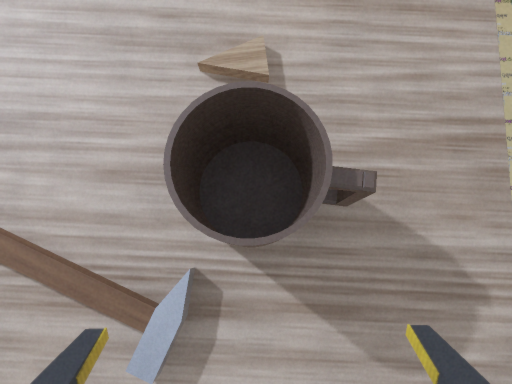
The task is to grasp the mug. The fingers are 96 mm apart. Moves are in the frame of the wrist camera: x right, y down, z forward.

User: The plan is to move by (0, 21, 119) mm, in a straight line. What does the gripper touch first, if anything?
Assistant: Nothing

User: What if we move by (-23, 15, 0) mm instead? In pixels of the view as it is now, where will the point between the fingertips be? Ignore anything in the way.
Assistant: (184, 378)

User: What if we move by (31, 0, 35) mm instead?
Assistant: (328, 297)

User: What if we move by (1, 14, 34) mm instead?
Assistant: (259, 332)

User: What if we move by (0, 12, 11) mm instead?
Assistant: (257, 352)

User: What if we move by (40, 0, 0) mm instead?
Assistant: (381, 330)
